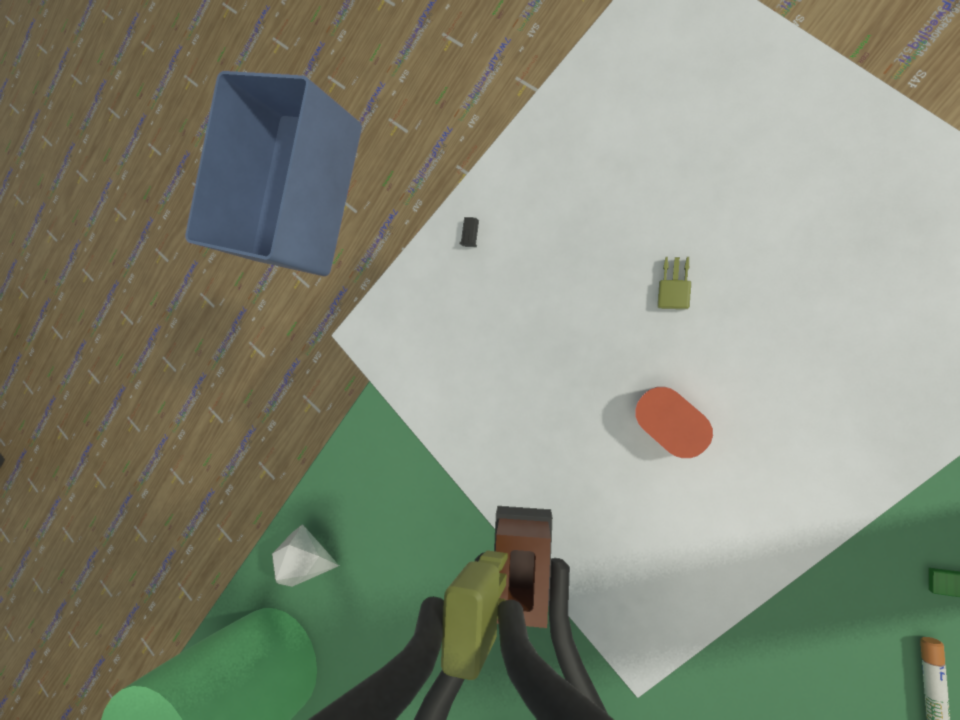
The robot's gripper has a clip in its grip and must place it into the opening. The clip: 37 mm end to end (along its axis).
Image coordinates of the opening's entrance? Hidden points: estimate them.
(521, 580)
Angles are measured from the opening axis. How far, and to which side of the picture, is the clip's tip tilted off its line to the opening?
10° to the right
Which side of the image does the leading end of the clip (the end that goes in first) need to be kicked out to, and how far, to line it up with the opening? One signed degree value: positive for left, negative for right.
10°
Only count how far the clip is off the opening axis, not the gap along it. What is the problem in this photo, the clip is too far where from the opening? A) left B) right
A
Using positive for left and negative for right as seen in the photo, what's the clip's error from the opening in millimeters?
+8 mm
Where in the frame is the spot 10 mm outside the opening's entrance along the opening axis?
(521, 594)
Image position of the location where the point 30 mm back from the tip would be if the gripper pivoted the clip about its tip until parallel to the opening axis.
(488, 625)
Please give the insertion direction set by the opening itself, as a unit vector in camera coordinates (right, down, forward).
[0.09, 0.03, 1.00]
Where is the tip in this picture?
(495, 577)
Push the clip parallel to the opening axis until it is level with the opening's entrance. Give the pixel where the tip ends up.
(496, 573)
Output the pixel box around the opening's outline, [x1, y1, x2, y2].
[507, 549, 536, 612]
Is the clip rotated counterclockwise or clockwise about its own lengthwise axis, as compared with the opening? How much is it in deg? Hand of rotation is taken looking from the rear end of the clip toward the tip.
0°
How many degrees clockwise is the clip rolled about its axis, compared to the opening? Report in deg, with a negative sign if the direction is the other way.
0
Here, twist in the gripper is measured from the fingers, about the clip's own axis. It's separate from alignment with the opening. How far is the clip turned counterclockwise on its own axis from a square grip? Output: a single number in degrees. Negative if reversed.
0
